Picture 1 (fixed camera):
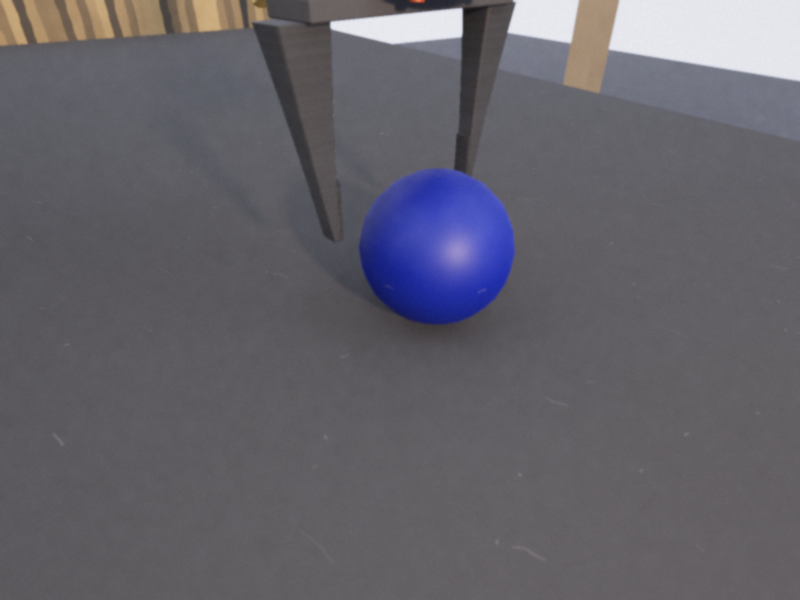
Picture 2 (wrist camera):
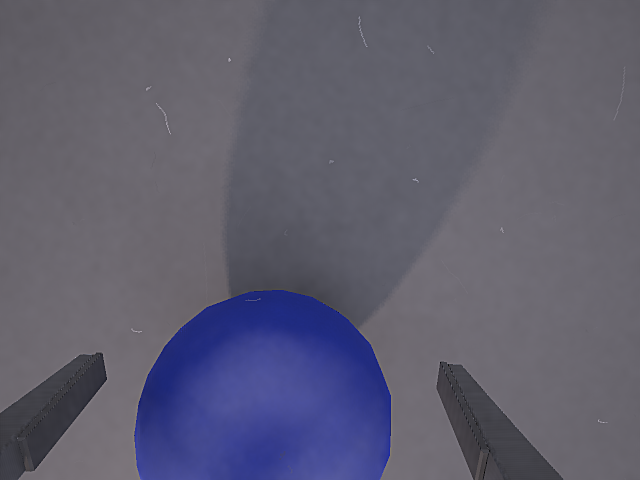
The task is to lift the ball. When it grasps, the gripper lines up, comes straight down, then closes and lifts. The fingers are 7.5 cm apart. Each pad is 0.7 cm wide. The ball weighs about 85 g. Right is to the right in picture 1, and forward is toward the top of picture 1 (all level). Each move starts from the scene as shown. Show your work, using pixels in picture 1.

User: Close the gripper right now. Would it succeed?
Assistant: Open fingertips: (338, 237) and (458, 185)
Their height above the table: 4.2 cm
Way in: clear.
The fingers overlap it by 1.7 cm from their tips.
They meet a corner or a slope.
That's too steep for friction to hold.
Answer: No.

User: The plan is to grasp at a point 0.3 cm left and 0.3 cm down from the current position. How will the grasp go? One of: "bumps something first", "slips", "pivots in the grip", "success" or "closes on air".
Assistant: Open fingertips: (331, 244) and (452, 192)
Their height above the table: 3.9 cm
Way in: clear.
The fingers overlap it by 1.9 cm from their tips.
They meet a corner or a slope.
That's too steep for friction to hold.
Answer: slips
